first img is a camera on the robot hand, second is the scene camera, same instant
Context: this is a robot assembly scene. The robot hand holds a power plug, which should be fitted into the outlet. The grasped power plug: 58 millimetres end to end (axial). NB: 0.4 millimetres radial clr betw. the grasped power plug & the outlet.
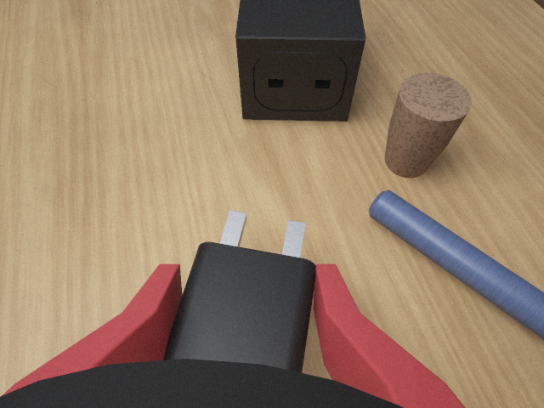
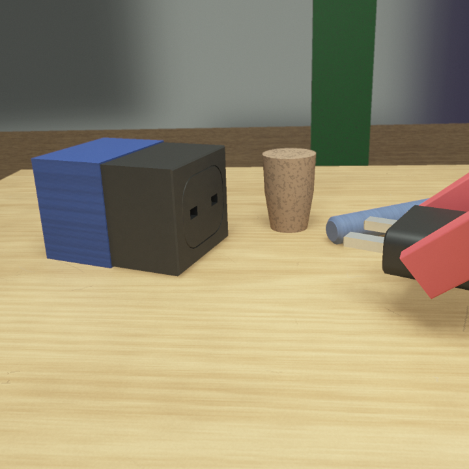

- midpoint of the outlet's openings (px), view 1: [299, 83]
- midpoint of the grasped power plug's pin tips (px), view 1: [267, 218]
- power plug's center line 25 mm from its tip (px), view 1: [252, 281]
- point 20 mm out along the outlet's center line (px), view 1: [299, 114]
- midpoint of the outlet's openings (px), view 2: [204, 205]
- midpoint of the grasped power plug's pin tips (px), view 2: [356, 230]
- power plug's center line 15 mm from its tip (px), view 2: [393, 236]
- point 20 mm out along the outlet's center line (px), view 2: [243, 209]
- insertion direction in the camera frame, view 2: [-0.92, -0.11, 0.38]
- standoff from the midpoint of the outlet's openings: 7.4 cm
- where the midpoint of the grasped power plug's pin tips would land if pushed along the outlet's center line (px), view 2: [192, 213]
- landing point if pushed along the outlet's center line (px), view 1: [272, 83]

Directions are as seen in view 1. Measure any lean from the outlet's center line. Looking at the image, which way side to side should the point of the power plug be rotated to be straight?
Left

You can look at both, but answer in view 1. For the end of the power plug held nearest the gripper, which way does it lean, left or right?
left

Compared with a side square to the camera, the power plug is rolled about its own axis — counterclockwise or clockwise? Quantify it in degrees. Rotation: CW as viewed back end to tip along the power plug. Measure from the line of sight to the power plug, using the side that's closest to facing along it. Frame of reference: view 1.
7 deg counterclockwise

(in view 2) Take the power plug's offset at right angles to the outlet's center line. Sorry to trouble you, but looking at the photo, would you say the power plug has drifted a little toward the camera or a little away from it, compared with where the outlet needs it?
toward

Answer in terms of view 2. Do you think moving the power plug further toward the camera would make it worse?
Yes
